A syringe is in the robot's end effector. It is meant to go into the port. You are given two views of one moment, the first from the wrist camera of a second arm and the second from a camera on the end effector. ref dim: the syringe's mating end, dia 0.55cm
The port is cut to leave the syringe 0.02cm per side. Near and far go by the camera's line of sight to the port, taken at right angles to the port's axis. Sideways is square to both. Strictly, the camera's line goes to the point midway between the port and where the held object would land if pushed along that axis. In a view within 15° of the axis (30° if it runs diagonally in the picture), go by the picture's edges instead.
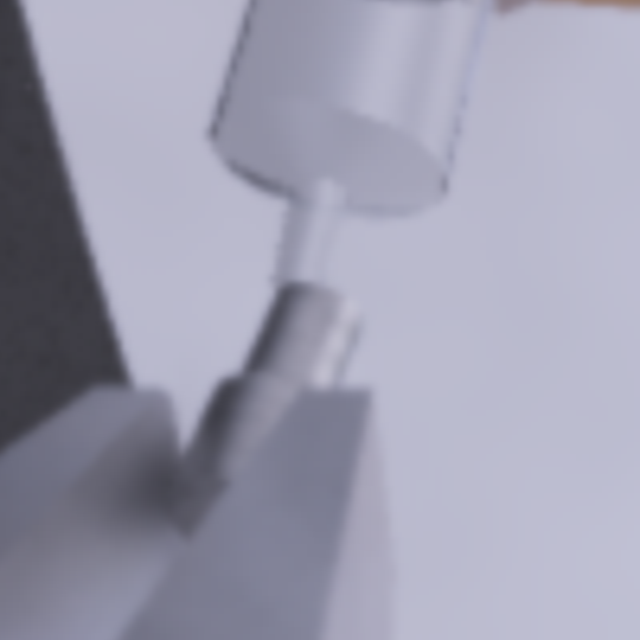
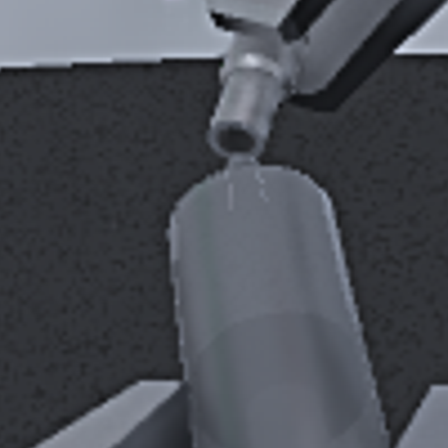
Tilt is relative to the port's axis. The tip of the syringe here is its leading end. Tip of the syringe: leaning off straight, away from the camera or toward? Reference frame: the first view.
Away
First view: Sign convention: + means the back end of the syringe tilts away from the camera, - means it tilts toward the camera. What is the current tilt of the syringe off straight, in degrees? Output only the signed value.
-18
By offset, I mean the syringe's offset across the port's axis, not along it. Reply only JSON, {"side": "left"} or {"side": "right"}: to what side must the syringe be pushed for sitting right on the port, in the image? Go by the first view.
{"side": "right"}
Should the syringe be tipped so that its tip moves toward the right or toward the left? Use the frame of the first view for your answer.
Its tip should move toward the left.
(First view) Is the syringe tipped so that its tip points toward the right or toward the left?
Its tip points toward the right.
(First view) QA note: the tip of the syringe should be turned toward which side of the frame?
Left
